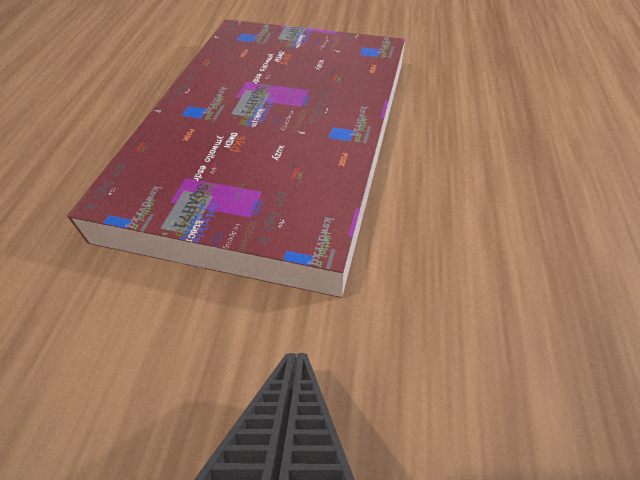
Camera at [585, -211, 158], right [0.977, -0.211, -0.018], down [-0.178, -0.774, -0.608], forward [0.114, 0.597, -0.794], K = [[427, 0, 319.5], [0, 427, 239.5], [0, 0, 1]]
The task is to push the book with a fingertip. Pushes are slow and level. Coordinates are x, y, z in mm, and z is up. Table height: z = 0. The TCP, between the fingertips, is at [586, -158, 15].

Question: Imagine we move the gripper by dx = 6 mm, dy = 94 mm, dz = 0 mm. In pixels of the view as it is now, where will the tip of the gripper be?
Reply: [274, 180]

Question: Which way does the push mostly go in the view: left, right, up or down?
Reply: up

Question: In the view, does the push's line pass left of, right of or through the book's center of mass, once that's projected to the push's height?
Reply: Through it

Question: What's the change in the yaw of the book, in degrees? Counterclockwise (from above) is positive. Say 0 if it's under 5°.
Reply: 0
